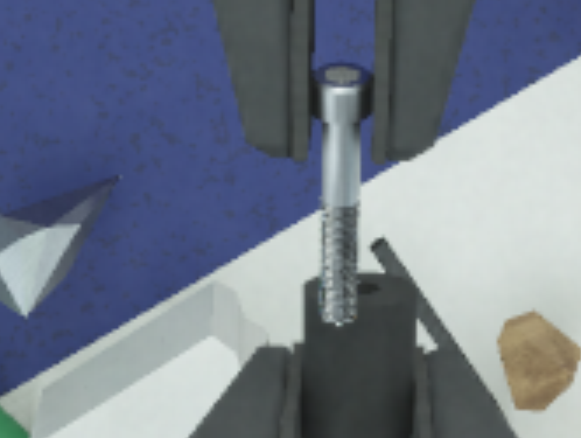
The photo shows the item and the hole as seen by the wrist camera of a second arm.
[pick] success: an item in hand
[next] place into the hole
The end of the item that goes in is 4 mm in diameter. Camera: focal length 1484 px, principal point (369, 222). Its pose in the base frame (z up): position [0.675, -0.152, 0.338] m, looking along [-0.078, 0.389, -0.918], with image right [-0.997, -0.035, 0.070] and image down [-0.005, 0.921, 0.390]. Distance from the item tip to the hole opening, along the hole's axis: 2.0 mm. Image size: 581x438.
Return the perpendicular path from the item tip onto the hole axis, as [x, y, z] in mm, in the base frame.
[-3.3, 2.0, -15.0]
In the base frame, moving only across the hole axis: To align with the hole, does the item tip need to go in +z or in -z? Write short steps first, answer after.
Move right ≈ 2.3 mm, along [-1.00, -0.01, 0.07]
Move away from the camera ≈ 15.4 mm, along [-0.07, 0.13, -0.99]
z: 2.3 × 0.07 + 15.4 × -0.99 = -15.1 mm
Answer: -z
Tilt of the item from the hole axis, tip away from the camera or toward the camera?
Away
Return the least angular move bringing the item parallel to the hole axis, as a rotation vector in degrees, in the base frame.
[17, 0, -2]
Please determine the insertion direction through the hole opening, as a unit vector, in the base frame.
[0.00, 0.99, 0.13]
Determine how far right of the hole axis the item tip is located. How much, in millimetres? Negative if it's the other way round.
-2.3
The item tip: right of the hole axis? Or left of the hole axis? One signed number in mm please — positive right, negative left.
-2.3
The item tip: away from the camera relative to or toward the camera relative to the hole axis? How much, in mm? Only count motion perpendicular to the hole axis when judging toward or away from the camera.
Toward, 15.4 mm
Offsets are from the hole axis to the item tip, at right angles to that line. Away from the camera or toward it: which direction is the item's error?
Toward the camera.
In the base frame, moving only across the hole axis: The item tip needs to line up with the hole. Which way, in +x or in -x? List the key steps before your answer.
Move right ≈ 2.3 mm, along [-1.00, -0.01, 0.07]
Move away from the camera ≈ 15.4 mm, along [-0.07, 0.13, -0.99]
x: 2.3 × -1.0 + 15.4 × -0.07 = -3.4 mm
Answer: -x
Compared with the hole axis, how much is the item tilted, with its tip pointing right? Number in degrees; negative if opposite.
0
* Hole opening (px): (360, 288)
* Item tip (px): (339, 314)
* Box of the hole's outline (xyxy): [340, 282, 379, 294]
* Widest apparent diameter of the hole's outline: 39 px
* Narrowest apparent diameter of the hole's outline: 12 px
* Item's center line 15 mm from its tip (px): (340, 193)
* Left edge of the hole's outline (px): (340, 287)
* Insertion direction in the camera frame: [-0.03, 0.96, 0.27]
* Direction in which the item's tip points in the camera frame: [-0.02, 0.84, 0.54]
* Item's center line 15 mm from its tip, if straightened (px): (341, 176)
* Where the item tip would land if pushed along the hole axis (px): (338, 332)
